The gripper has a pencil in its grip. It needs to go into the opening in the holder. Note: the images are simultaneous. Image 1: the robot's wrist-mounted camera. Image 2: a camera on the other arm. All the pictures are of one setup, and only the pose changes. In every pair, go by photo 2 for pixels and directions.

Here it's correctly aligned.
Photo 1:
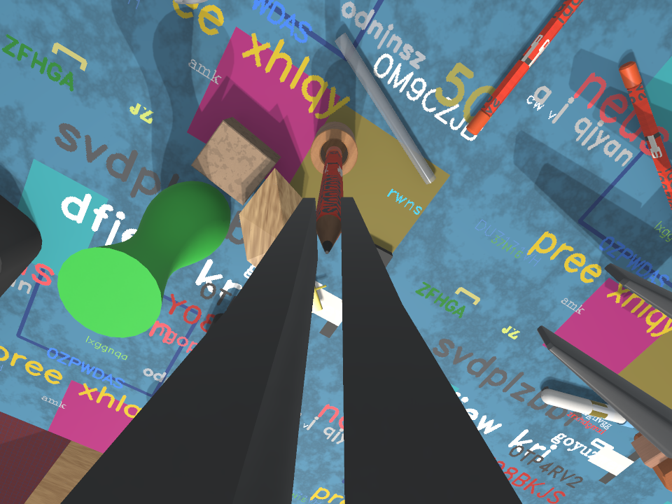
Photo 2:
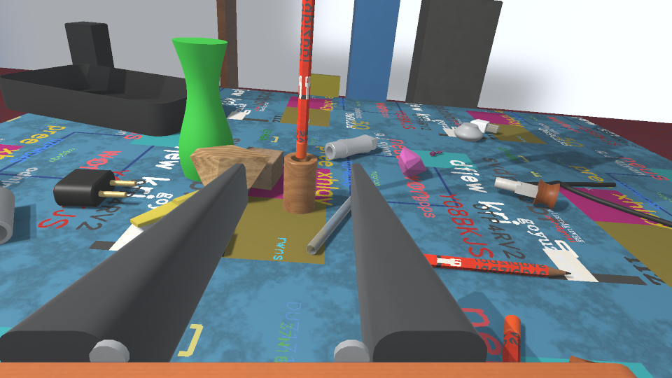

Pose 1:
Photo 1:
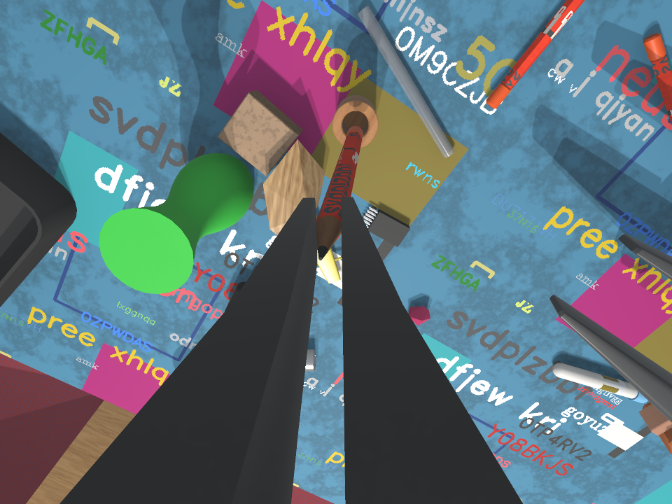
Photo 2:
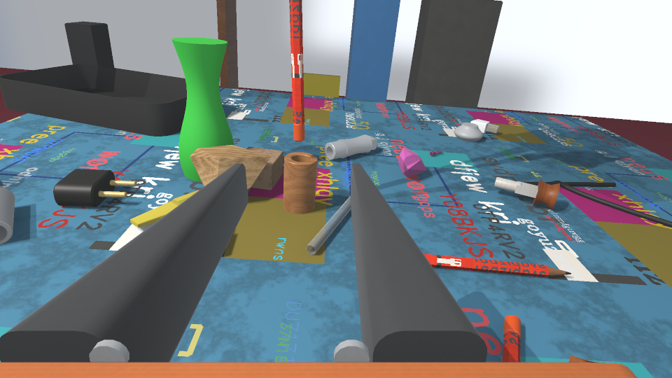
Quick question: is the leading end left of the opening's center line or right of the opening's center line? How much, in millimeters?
left, 2.0 mm
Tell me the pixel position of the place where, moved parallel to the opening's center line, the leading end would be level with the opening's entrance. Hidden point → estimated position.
(298, 158)
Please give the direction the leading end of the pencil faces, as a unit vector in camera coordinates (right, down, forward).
[-0.01, 0.91, 0.42]

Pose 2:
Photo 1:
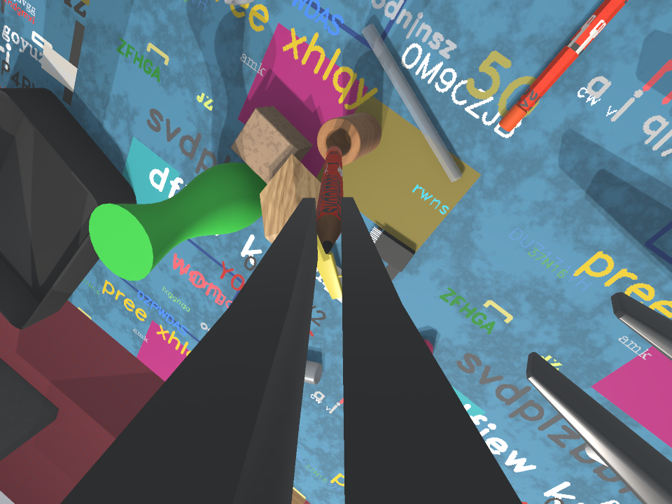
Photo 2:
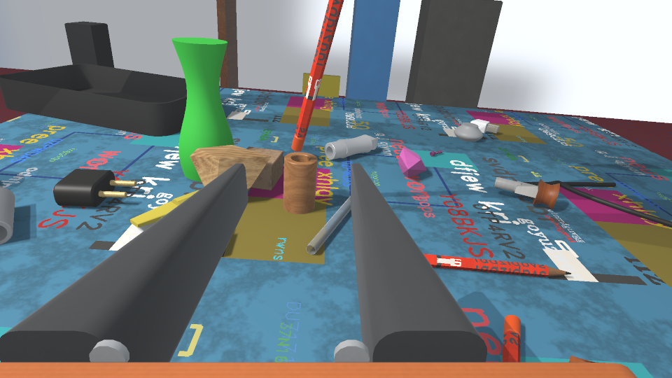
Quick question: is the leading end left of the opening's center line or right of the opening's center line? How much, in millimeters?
left, 3.7 mm
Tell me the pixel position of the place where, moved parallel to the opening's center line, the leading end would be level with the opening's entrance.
(296, 159)
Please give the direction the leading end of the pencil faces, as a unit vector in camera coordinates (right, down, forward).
[-0.27, 0.69, 0.67]

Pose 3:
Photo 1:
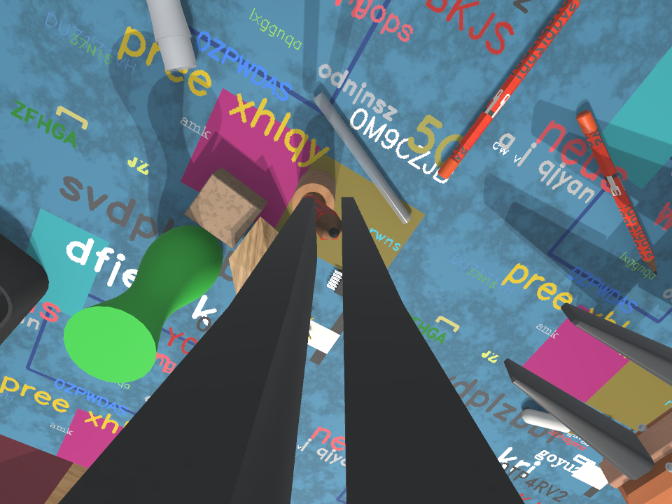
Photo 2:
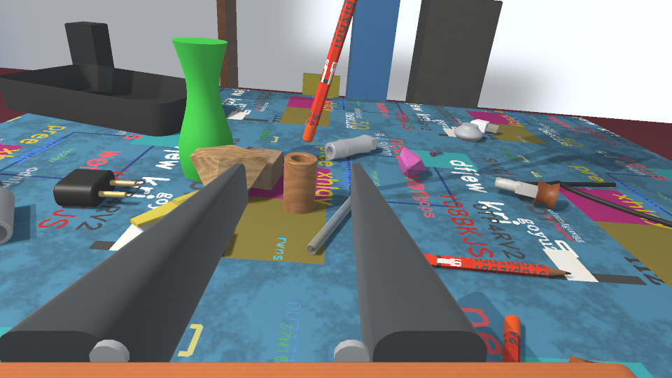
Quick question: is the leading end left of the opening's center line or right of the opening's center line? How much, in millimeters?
right, 3.9 mm
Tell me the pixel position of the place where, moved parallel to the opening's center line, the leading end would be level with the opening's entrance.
(306, 156)
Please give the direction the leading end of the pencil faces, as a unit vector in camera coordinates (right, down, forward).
[-0.31, 0.85, 0.42]

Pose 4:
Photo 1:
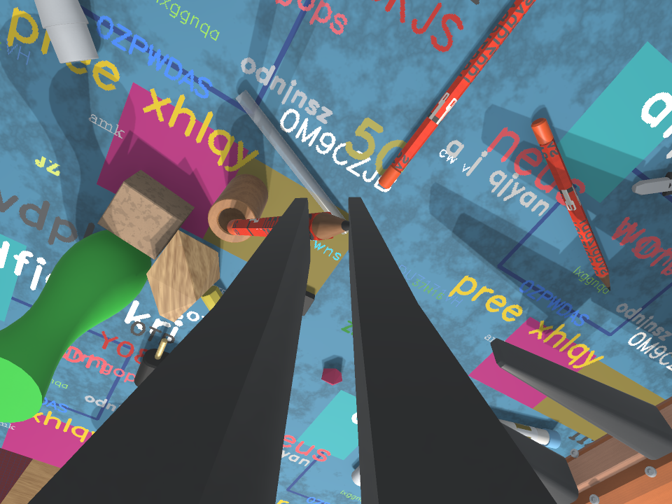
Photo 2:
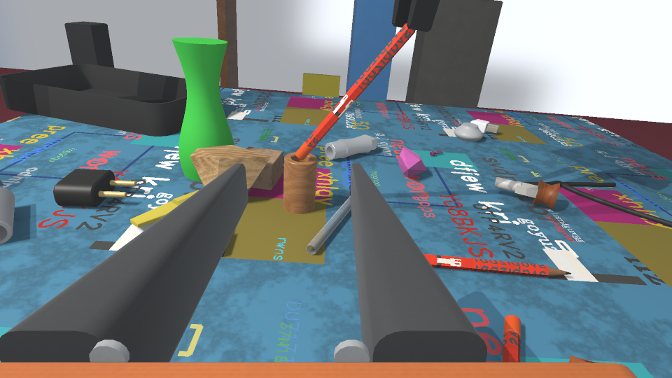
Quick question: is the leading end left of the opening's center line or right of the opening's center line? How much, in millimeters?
left, 1.4 mm
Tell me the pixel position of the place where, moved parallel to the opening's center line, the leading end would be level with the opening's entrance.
(299, 159)
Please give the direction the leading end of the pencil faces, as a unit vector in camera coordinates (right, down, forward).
[-0.62, 0.62, 0.48]

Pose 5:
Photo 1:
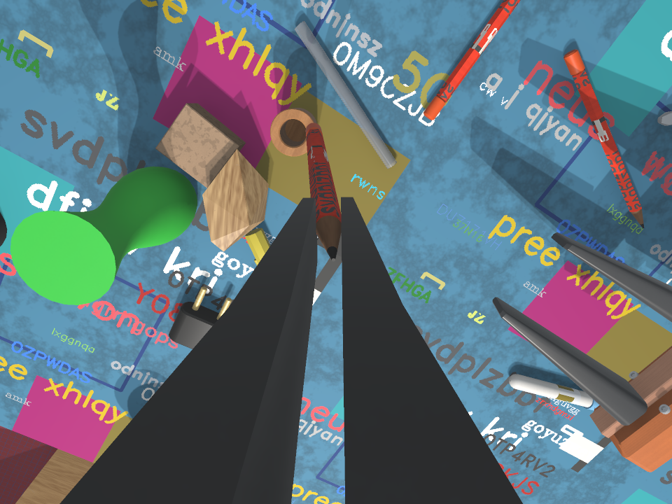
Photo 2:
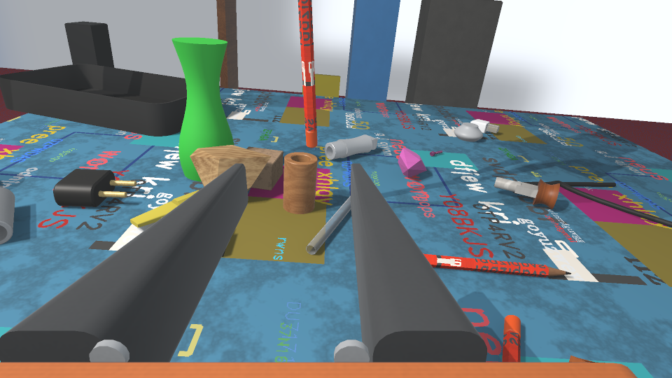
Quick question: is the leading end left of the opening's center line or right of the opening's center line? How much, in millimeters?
right, 7.5 mm
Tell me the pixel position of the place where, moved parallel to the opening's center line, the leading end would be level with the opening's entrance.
(310, 163)
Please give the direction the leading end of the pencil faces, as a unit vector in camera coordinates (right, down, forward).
[0.01, 0.84, 0.55]
